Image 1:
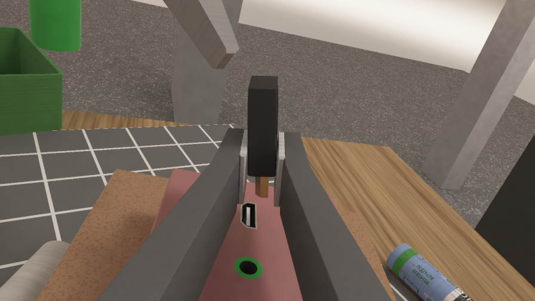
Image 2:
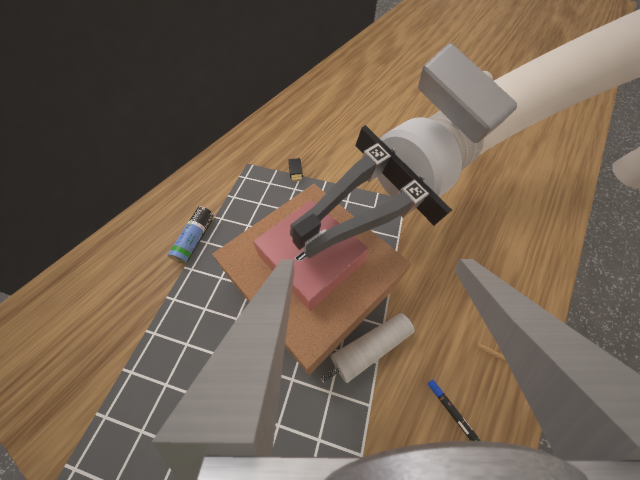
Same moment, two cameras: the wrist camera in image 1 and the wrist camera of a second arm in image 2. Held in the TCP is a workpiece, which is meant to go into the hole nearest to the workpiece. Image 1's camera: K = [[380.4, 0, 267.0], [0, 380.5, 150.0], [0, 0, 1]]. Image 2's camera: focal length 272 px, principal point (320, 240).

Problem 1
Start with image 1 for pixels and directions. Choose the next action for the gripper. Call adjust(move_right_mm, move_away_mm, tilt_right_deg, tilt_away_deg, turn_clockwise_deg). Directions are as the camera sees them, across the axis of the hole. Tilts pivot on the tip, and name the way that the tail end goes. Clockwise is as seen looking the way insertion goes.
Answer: adjust(-2.1, 2.5, 13, -2, -4)

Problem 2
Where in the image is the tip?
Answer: (262, 187)

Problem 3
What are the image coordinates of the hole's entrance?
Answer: (248, 214)

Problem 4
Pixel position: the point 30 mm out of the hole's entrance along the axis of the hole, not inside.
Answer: (267, 146)

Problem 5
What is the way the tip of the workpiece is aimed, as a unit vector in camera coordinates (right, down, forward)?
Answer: [-0.02, 0.91, 0.41]

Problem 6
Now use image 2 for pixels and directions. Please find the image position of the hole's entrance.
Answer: (303, 254)

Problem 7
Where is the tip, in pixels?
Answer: (304, 242)

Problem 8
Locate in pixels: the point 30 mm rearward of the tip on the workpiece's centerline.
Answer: (306, 229)

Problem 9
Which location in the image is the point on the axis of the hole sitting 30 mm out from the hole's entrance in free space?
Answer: (302, 236)

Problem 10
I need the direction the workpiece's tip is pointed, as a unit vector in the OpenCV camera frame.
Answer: [-0.11, 0.32, 0.94]

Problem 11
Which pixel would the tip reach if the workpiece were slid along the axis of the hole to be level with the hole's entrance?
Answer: (305, 251)

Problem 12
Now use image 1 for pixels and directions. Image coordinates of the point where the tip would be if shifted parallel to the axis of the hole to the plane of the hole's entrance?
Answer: (252, 219)

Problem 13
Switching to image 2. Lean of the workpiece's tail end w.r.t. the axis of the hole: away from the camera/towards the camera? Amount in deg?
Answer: towards, 13 deg

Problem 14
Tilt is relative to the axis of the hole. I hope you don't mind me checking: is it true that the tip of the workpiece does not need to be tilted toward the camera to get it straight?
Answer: No
